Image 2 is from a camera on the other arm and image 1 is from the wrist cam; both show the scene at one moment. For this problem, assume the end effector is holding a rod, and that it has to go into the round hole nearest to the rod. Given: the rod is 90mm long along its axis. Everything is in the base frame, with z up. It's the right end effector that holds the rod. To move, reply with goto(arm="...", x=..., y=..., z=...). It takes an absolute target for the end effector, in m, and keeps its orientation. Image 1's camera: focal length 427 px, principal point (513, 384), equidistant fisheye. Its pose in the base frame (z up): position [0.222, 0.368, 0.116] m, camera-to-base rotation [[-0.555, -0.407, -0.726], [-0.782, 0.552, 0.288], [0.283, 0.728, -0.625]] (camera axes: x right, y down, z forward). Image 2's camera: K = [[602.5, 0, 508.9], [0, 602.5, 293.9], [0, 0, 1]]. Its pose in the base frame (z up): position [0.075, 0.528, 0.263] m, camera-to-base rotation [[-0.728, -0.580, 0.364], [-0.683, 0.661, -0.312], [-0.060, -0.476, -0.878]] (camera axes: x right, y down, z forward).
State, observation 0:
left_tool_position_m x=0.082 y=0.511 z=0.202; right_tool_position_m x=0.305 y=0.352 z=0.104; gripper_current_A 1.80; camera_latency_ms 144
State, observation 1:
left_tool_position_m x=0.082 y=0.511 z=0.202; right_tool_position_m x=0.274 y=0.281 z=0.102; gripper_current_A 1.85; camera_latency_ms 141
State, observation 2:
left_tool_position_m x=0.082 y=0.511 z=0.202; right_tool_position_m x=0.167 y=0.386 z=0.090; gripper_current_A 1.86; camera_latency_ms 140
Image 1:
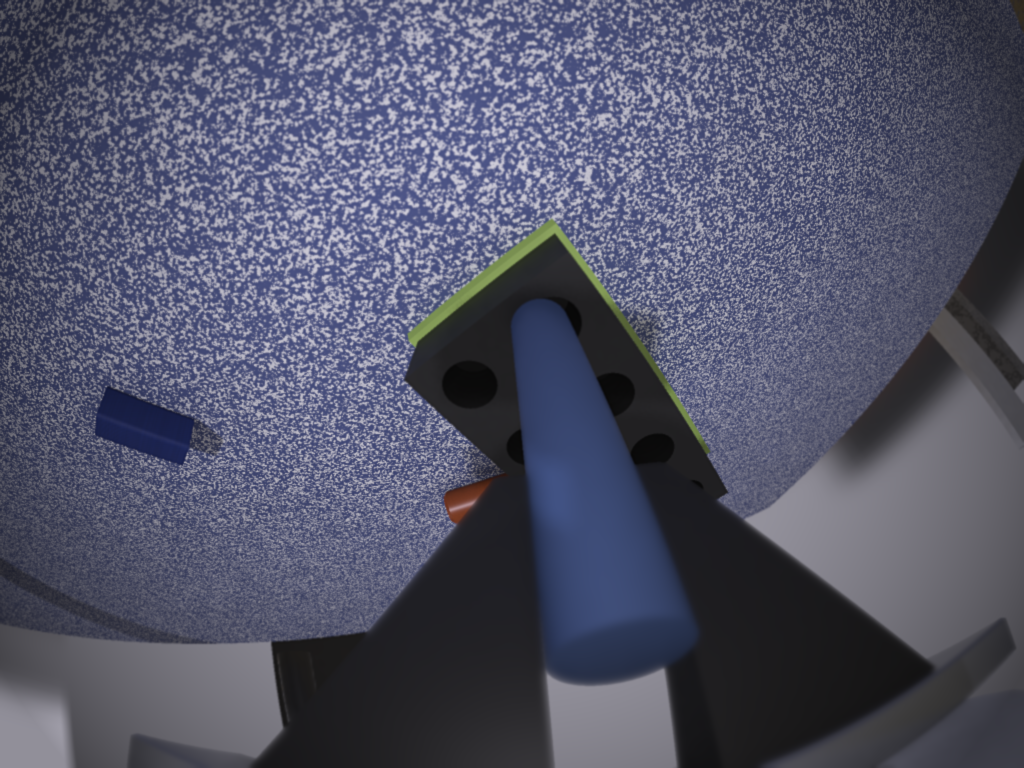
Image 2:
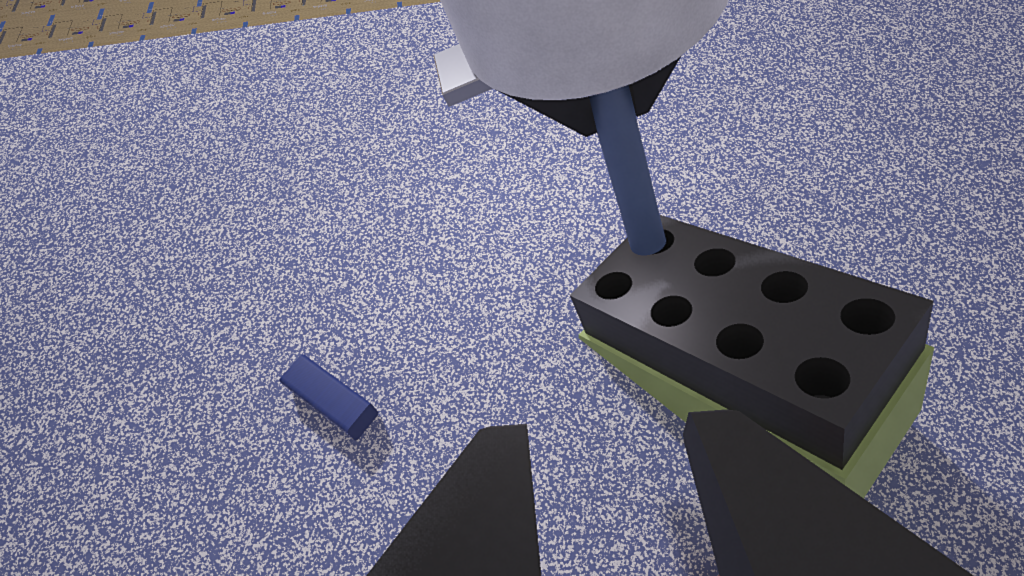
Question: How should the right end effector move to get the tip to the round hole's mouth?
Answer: goto(arm="right", x=0.165, y=0.383, z=0.090)
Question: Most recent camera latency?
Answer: 140 ms
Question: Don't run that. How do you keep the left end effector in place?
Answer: goto(arm="left", x=0.082, y=0.511, z=0.202)
